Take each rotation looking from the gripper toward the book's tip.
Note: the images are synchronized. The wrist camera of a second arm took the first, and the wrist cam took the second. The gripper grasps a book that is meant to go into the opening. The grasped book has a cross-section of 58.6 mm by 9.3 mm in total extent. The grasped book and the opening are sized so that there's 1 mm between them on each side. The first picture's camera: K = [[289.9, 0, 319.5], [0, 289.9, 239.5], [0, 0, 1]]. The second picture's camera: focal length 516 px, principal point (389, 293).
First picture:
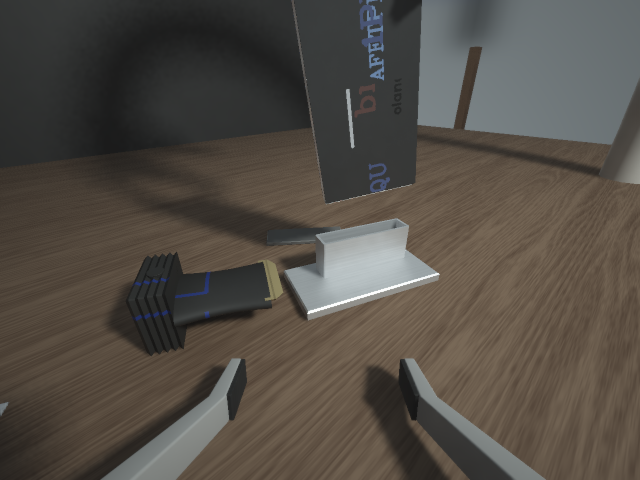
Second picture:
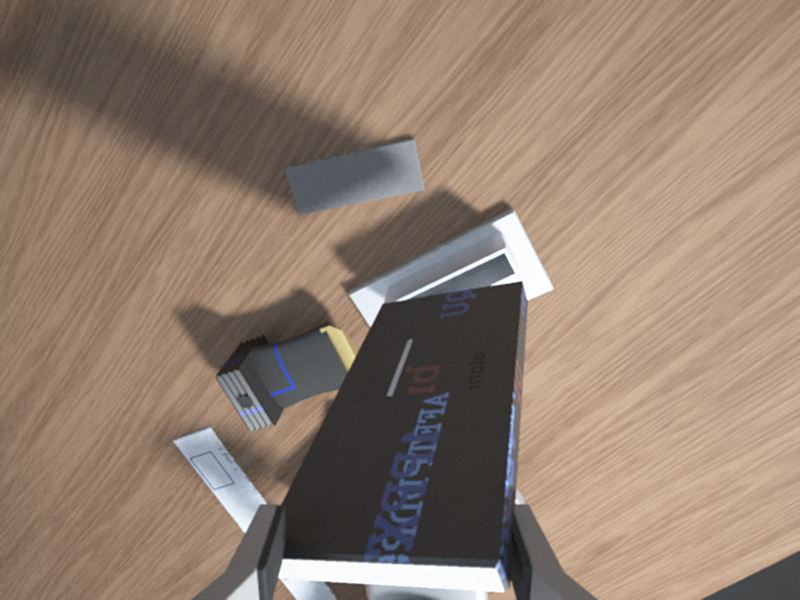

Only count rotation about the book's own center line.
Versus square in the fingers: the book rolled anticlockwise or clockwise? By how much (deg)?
19° anticlockwise

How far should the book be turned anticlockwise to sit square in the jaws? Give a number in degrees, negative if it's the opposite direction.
-19
